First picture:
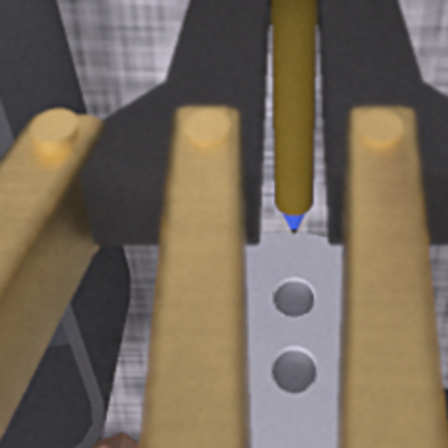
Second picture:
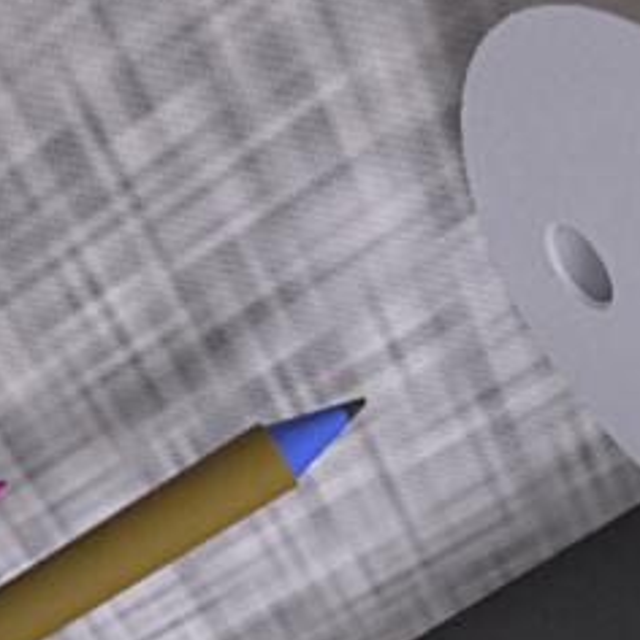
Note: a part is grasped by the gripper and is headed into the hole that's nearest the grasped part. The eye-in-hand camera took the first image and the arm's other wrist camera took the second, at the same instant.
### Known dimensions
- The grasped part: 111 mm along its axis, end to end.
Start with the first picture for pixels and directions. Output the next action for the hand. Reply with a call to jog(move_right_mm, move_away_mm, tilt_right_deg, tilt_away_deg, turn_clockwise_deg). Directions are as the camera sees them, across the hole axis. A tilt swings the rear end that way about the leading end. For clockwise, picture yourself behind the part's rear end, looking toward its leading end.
jog(0.0, 0.2, 0, 0, 0)
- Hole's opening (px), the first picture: [294, 296]
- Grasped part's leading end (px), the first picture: [294, 232]
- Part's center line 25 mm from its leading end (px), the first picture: [294, 134]
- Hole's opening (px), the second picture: [578, 266]
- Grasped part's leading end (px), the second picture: [365, 400]
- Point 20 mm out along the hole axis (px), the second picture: [359, 402]
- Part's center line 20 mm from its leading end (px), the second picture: [171, 519]
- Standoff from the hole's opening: 19.6 mm
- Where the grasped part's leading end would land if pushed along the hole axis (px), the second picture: [579, 267]
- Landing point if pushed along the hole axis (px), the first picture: [294, 297]
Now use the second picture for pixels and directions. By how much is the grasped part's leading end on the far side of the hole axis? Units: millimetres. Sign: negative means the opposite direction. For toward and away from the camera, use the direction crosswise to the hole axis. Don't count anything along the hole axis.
-0.1
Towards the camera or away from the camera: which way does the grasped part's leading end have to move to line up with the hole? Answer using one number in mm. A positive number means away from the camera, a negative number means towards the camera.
0.1
